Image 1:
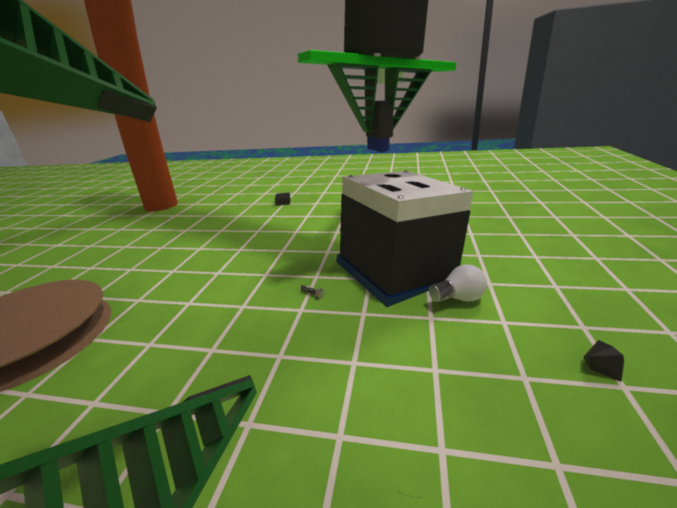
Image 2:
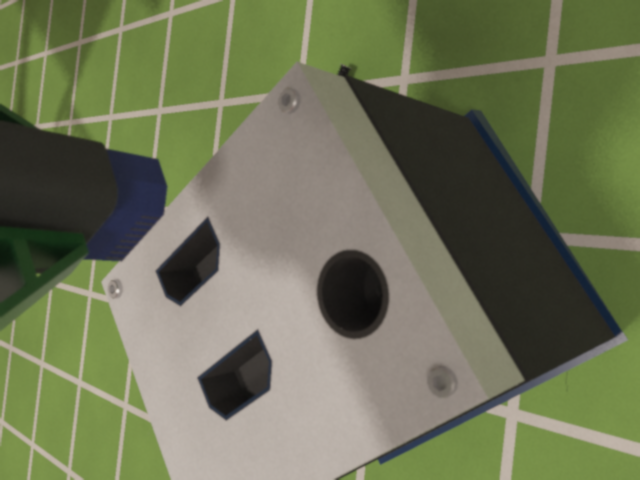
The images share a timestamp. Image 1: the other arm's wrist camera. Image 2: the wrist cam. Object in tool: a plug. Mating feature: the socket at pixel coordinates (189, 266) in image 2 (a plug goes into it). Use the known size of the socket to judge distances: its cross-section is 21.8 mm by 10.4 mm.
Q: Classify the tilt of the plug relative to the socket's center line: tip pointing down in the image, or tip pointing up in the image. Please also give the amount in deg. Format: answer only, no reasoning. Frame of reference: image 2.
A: down, 4 degrees

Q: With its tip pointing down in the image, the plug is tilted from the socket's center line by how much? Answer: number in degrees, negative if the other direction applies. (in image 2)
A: 4

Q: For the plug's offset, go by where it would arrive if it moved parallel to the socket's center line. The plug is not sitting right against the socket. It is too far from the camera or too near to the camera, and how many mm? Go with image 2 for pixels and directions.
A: Too near to the camera, by 18 mm.

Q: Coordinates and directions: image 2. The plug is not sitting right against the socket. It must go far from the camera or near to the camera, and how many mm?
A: Far from the camera, by 18 mm.

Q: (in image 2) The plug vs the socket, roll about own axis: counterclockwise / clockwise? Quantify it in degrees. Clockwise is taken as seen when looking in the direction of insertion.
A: 0 degrees

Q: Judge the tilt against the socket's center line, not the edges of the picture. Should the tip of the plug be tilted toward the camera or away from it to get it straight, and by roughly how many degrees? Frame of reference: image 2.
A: Away from the camera, 3°

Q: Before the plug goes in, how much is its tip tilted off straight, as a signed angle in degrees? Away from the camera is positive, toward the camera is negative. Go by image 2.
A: -3°
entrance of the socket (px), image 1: (389, 187)
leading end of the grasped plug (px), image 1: (379, 149)
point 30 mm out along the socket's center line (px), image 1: (393, 148)
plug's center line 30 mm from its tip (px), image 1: (378, 110)
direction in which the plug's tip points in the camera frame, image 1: [0.06, 0.90, 0.44]
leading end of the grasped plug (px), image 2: (136, 216)
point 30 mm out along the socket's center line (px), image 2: (65, 272)
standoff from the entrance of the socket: 26 mm
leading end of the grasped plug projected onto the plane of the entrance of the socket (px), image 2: (244, 220)
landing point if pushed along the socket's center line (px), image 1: (377, 181)

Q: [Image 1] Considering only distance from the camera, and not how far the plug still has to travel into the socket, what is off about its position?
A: It is too far from the camera

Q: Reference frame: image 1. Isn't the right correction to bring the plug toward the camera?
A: Yes

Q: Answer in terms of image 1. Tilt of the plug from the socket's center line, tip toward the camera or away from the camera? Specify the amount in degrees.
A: away, 3 degrees

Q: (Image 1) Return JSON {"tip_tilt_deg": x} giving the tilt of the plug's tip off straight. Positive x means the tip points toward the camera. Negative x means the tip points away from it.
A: {"tip_tilt_deg": -3}
